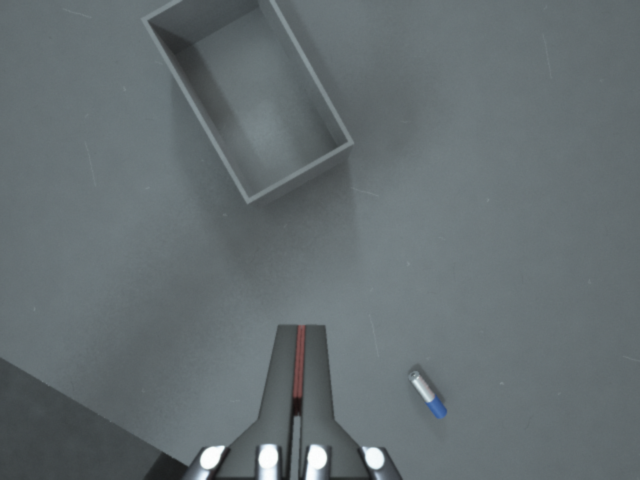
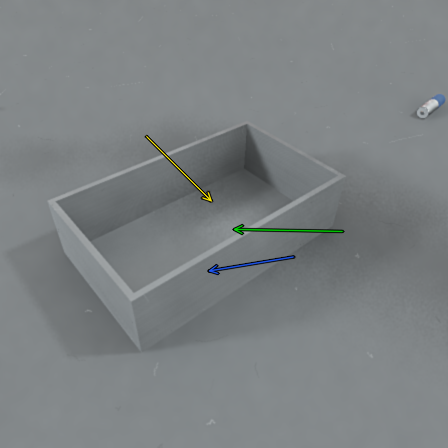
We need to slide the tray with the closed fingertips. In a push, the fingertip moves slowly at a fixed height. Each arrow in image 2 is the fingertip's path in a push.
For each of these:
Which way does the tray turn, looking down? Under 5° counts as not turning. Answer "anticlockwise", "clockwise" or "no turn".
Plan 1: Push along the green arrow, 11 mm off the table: anticlockwise
